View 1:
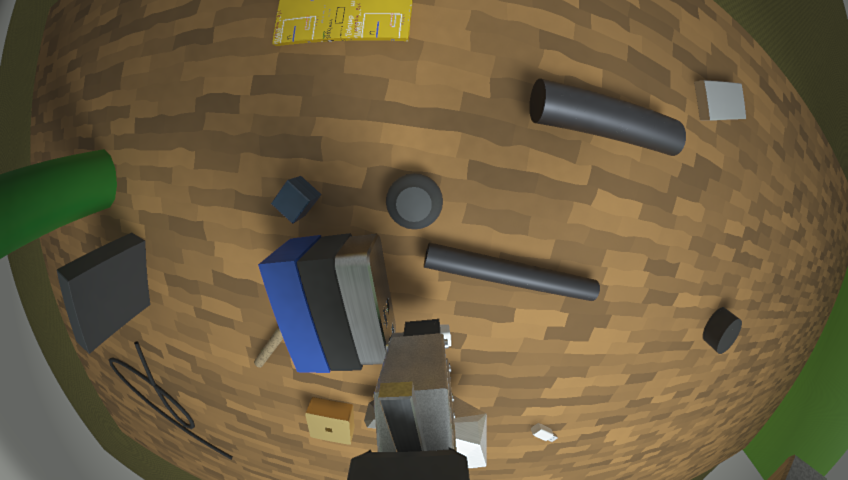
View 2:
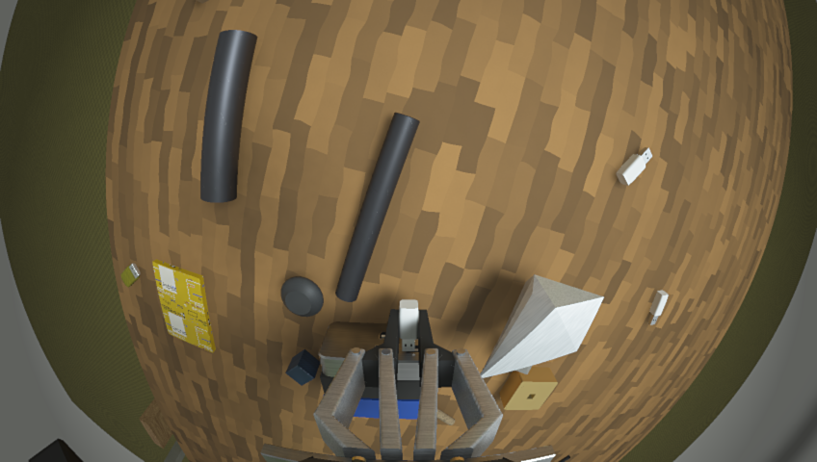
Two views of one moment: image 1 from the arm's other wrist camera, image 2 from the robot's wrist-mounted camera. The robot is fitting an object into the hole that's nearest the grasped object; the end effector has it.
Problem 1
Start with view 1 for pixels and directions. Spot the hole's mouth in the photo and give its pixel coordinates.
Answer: [390, 343]
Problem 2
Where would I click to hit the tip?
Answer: [392, 340]
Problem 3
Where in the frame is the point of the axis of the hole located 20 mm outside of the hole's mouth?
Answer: [422, 341]
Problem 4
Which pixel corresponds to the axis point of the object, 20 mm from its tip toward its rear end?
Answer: [424, 337]
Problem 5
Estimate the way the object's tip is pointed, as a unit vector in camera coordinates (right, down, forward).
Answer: [-0.99, 0.10, 0.04]
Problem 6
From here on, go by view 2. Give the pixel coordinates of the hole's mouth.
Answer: [413, 348]
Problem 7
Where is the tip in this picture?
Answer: [408, 348]
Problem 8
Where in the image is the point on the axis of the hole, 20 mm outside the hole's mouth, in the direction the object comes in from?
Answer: [414, 325]
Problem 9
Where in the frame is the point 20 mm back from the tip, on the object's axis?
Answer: [408, 324]
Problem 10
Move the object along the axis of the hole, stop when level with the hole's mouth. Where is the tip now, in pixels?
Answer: [408, 349]
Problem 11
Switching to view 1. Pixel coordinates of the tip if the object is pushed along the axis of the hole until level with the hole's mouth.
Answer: [389, 340]
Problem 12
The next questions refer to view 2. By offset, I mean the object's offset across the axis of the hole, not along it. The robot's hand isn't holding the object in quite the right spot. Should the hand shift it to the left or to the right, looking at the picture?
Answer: It should shift it to the right.
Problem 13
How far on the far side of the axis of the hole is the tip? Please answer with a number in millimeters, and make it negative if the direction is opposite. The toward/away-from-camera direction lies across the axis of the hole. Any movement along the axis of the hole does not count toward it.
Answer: -1.2
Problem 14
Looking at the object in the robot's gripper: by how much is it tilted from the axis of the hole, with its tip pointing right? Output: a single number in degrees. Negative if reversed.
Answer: 0
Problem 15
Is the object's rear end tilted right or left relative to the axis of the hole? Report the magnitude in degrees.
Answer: 0 degrees
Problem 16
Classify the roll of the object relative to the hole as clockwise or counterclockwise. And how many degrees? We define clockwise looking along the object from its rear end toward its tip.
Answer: Unclear from this view: probably between 26 degrees clockwise and 5 degrees counterclockwise. A closer look or another angle would help.
